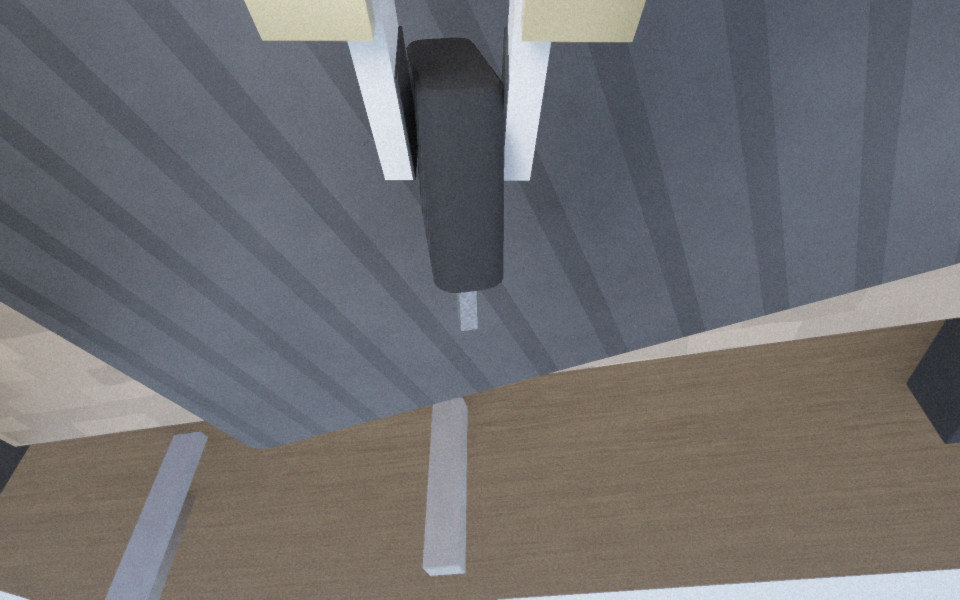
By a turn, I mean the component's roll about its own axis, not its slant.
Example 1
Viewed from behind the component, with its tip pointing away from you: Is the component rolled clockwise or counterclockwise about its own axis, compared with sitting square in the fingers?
Counterclockwise
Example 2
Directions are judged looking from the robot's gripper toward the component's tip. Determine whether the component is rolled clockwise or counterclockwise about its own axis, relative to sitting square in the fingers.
Counterclockwise
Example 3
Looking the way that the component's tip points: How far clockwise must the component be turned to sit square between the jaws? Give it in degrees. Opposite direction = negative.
9
